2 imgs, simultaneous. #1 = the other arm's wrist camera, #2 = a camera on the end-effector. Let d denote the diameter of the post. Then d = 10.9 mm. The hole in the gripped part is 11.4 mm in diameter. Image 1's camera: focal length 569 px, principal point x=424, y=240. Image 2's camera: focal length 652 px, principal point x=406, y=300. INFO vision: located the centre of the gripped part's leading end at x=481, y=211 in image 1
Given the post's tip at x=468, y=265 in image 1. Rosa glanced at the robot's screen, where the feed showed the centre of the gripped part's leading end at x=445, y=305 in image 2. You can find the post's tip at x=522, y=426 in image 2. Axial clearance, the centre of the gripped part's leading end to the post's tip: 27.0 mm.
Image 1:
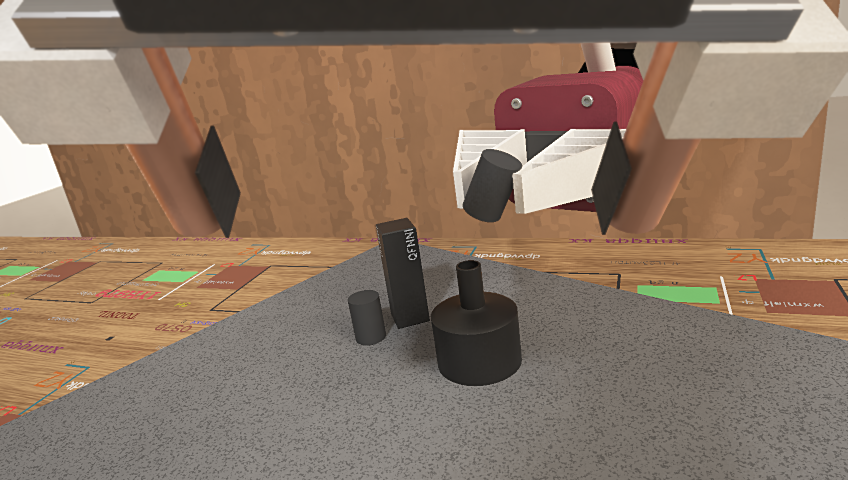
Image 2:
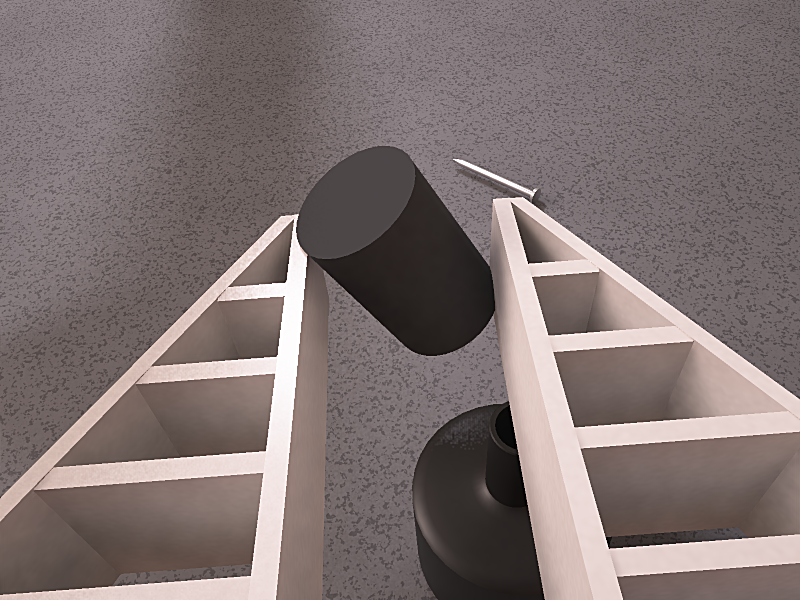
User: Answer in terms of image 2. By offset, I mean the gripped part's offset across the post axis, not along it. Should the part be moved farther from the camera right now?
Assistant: No
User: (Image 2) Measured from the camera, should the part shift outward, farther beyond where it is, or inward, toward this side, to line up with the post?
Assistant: Inward
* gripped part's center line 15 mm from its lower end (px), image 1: x=494, y=178
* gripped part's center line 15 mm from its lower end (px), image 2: x=391, y=243
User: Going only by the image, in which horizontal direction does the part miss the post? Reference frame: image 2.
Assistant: Leftward
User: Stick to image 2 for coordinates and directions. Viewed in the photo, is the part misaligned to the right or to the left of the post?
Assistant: Left
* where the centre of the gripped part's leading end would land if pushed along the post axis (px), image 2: x=447, y=410
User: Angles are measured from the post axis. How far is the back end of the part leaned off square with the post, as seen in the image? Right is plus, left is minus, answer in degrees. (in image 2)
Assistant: -25°
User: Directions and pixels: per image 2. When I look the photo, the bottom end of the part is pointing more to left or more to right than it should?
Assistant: right
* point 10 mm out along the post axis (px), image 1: x=465, y=243
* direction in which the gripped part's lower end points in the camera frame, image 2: [0.49, 0.51, 0.70]
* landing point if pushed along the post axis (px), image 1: x=487, y=272
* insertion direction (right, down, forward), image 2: [0.05, 0.67, 0.74]
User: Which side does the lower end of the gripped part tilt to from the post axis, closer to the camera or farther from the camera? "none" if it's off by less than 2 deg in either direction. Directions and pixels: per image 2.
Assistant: farther
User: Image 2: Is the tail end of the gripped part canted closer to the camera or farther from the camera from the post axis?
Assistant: closer
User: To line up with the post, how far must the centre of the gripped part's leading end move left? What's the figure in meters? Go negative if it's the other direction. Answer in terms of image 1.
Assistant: 0.0079
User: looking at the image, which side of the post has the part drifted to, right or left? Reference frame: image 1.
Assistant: right
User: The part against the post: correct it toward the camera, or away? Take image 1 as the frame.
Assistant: away
